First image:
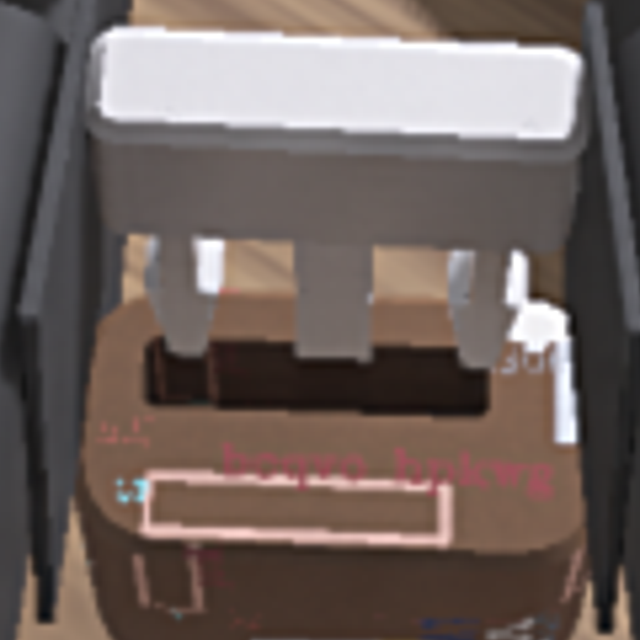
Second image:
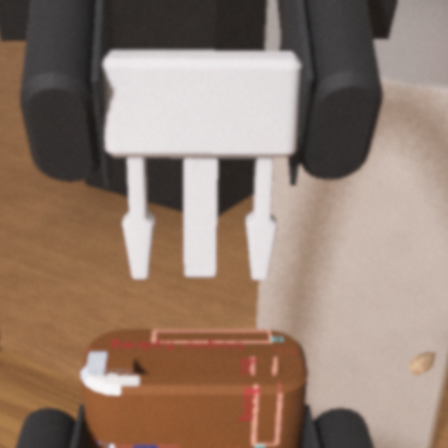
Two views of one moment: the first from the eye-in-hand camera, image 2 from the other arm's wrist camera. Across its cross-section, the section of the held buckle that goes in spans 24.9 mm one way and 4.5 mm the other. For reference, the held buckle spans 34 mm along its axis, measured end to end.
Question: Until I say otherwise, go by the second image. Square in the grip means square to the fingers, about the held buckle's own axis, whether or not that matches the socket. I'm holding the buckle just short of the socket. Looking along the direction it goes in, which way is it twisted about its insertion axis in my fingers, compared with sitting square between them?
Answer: Clockwise
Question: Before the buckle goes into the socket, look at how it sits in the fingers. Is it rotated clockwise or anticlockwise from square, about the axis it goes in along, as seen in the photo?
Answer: It's rotated clockwise from square.
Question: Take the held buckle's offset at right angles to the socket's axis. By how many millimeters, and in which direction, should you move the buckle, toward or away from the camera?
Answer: 3.5 mm toward the camera
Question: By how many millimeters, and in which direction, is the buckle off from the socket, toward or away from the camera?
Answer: 3.5 mm away from the camera
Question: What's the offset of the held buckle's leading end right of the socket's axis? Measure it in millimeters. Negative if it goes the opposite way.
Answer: -1.3
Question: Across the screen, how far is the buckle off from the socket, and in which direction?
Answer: 1.3 mm to the left
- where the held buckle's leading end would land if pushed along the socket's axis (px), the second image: [199, 355]
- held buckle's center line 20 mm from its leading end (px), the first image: [336, 198]
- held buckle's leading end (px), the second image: [199, 272]
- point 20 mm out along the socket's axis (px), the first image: [317, 257]
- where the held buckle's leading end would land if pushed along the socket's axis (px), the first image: [332, 422]
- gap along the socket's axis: 16.2 mm
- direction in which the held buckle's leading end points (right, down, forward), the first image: [-0.02, 0.52, 0.86]
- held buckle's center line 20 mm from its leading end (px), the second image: [200, 153]
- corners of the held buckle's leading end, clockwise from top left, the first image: [174, 292], [497, 307], [496, 367], [168, 352]
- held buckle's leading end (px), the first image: [334, 329]
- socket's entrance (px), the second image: [207, 365]
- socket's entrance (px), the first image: [316, 377]
